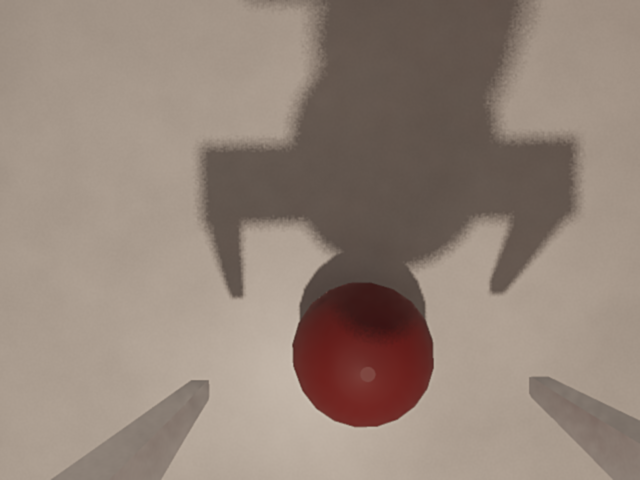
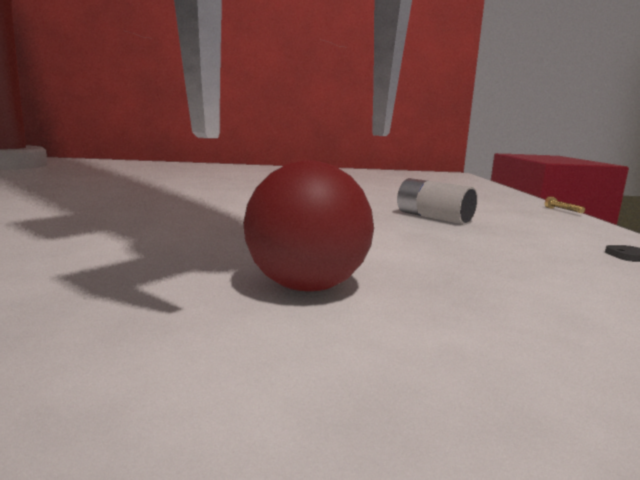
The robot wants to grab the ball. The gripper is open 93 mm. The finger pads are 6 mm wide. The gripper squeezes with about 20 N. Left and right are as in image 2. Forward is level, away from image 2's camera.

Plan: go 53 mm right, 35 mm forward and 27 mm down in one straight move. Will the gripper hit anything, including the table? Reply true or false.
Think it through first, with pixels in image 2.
Path of the gripper's tip: (312, 136) to (426, 196)
Height above the table: 60 mm to 34 mm
After 40 mm, a finger hits the ball at (309, 182).
Answer: true
